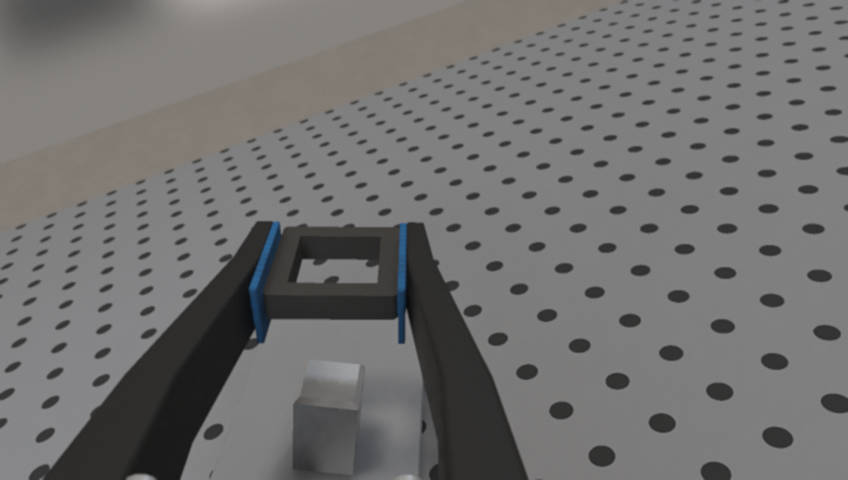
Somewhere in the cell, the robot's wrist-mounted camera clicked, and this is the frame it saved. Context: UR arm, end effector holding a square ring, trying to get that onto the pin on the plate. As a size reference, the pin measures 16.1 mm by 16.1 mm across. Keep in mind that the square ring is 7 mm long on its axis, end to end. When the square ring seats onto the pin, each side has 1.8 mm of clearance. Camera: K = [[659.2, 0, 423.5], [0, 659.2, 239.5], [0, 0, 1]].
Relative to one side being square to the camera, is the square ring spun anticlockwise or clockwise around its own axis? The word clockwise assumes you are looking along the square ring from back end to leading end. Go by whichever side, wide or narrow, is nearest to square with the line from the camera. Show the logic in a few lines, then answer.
Across its leading end, its midline runs from (276, 281) to (399, 282)
Square to the camera, that would run from (275, 286) to (398, 278)
So it's rolled about 8° clockwise
Final answer: Clockwise

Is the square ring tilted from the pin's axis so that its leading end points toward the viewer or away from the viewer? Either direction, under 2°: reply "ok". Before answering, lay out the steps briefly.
If it were straight, the square ring would be seen about 54° from end-on
It's seen about 55° from end-on
Its back end leans 55 - 54 = 1° away from the viewer, so its leading end points toward the viewer
Final answer: ok

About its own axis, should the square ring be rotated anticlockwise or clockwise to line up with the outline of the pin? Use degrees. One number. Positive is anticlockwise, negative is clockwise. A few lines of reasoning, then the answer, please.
Across its leading end, its midline runs from (276, 281) to (399, 282)
Matched to the pin, that would run from (277, 280) to (399, 284)
So it's rolled about 2° anticlockwise
Final answer: -2

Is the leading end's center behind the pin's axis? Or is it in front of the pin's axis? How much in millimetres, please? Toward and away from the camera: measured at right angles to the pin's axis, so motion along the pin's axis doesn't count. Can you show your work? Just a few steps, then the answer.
Leading end at (338, 282), pin at (330, 379)
Gap along the axis ≈ 28.5 mm
Pushed straight on, it lands at (333, 370)
Its miss has a component of 9.3 px away from the viewer
Scale that way ≈ 2.75 px/mm
Offset = 9.3 / 2.75 = 3.4 mm
Final answer: 3.4 mm behind

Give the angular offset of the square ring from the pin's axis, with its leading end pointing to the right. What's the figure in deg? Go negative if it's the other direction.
5

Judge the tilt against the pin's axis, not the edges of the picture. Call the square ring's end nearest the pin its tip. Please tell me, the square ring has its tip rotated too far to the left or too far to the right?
Too far to the right.

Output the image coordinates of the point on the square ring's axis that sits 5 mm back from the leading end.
(337, 264)

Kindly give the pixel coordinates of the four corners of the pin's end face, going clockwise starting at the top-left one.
(309, 359), (359, 364), (353, 401), (299, 396)

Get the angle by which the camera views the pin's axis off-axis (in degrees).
46

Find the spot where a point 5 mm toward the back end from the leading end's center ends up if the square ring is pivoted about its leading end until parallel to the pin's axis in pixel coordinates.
(339, 265)

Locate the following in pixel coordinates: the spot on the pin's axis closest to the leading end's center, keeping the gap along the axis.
(335, 290)
